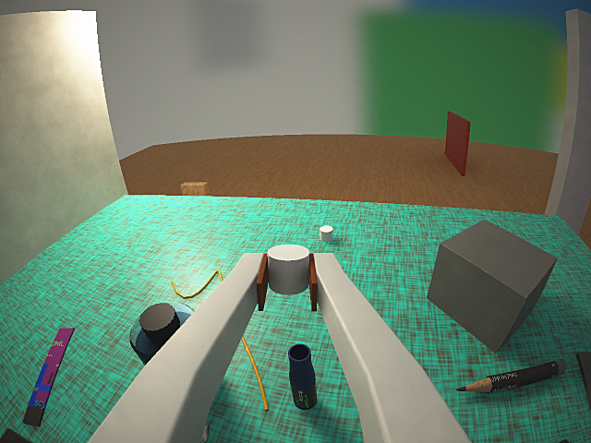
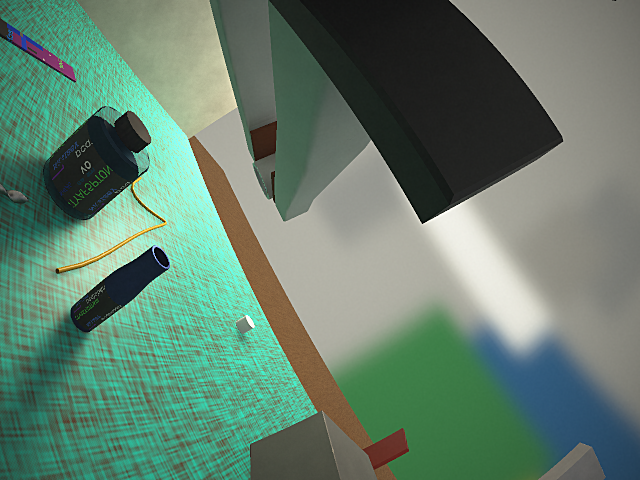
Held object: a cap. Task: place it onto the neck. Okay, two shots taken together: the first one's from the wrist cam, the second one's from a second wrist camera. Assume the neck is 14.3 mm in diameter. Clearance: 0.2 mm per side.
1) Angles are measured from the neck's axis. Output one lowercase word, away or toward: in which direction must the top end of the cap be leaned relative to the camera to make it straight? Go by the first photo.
toward
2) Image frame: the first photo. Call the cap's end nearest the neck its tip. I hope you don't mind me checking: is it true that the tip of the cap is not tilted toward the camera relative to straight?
No
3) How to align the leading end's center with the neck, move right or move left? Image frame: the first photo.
right
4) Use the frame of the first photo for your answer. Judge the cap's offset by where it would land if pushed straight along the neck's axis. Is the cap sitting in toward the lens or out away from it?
in
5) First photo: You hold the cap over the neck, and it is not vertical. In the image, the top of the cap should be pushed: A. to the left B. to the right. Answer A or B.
A
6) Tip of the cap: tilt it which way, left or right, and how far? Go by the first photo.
5° to the right
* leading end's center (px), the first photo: (288, 285)
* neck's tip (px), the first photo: (299, 352)
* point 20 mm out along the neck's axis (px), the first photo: (297, 332)
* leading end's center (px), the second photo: (260, 181)
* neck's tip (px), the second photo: (161, 256)
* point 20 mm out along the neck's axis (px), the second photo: (191, 235)
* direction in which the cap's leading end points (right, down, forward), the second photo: [-0.88, 0.42, -0.20]
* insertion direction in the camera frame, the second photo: [-0.85, 0.53, -0.02]
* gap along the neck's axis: 63 mm
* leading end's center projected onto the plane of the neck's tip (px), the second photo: (153, 254)
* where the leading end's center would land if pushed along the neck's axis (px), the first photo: (298, 361)
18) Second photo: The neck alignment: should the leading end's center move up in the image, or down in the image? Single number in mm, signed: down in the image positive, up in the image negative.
3
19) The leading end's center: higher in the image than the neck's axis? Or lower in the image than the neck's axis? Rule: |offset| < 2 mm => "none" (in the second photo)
higher
